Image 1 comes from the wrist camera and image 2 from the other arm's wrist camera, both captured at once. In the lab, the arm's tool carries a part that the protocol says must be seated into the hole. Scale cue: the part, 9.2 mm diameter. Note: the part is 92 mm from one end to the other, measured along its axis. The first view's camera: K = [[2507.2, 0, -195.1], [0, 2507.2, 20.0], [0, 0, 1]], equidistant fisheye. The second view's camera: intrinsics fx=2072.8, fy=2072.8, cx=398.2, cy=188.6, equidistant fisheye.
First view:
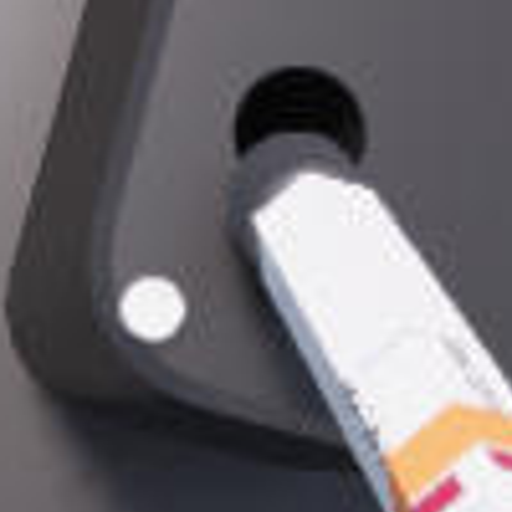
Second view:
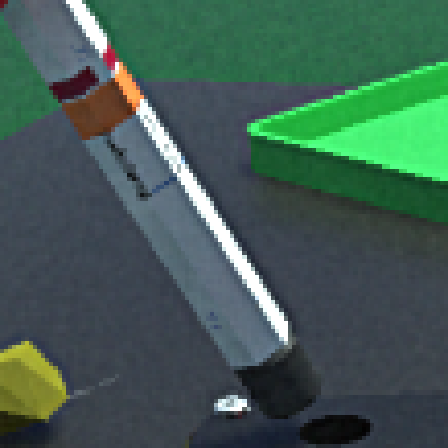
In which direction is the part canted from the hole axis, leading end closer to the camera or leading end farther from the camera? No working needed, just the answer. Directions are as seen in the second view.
farther

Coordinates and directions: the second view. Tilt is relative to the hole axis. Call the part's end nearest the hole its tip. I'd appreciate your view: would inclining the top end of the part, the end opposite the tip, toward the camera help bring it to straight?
No

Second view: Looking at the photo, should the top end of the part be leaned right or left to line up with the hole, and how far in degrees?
Right, 24°

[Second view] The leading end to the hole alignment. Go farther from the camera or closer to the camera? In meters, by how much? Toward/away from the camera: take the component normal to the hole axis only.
0.001 m closer

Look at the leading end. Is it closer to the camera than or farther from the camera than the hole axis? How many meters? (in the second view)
0.001 m farther

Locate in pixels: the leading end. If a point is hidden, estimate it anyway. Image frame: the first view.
(289, 190)

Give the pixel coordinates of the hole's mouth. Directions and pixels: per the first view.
(300, 133)

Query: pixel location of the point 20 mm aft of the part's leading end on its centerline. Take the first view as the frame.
(355, 297)

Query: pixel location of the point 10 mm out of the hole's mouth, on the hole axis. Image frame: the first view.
(331, 115)

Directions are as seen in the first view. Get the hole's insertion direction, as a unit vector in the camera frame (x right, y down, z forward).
[-0.02, 0.16, 0.99]

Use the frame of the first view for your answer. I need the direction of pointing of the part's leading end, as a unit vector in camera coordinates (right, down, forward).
[-0.02, -0.26, 0.96]

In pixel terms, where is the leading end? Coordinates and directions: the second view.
(296, 401)

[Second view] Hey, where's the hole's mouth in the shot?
(334, 430)

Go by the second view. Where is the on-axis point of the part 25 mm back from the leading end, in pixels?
(198, 250)

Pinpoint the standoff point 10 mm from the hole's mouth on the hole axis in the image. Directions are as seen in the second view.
(327, 360)

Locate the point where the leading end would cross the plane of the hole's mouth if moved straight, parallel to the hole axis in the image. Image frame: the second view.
(299, 430)

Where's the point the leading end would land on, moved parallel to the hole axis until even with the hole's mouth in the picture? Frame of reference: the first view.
(277, 196)

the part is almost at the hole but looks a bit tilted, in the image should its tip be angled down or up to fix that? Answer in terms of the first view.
its tip should be angled down.

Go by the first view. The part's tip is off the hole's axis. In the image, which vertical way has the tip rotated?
Up
